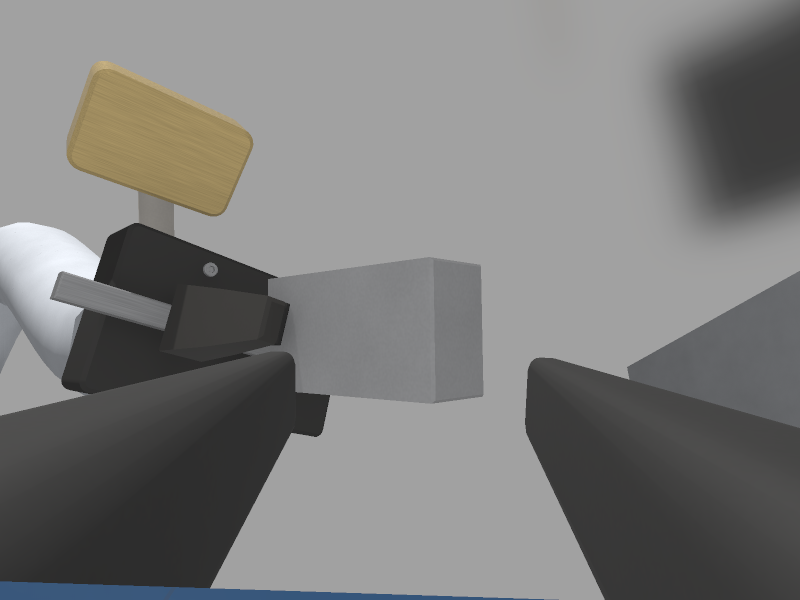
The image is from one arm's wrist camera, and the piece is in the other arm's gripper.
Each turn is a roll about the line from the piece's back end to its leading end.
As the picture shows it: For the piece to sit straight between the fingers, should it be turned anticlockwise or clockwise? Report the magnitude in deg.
Clockwise, 16°
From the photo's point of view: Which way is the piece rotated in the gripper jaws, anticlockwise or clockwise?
Anticlockwise
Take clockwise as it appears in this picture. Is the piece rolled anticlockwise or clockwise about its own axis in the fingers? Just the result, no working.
Anticlockwise
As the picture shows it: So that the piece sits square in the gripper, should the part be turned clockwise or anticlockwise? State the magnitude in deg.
Clockwise, 16°
